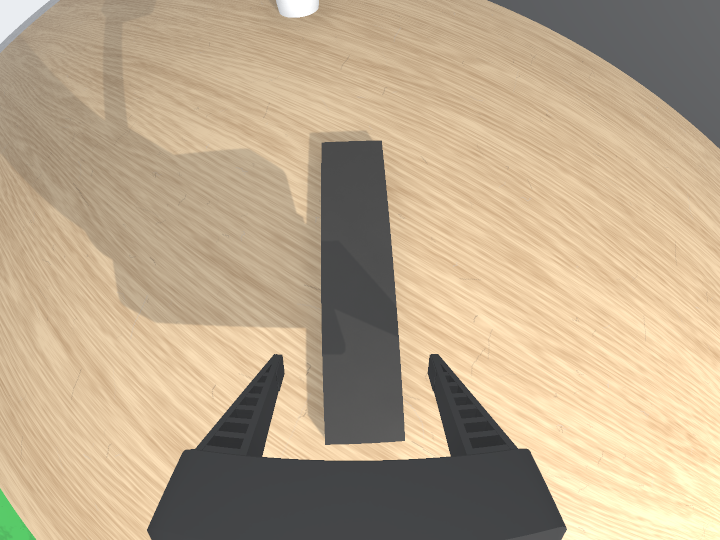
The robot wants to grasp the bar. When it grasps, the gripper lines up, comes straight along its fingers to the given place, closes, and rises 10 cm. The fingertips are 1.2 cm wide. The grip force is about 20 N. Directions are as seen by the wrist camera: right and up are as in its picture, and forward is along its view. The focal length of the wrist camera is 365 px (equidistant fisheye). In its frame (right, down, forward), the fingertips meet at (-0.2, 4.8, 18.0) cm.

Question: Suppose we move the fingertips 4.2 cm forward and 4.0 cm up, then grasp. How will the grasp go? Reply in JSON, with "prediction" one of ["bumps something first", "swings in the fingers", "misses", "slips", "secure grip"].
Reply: {"prediction": "secure grip"}

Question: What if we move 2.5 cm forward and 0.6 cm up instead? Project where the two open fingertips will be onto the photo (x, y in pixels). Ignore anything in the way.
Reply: (292, 342) and (421, 342)

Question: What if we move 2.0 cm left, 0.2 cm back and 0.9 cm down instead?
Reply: (247, 379) and (390, 382)

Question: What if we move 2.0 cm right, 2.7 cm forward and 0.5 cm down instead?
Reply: (327, 361) and (452, 358)
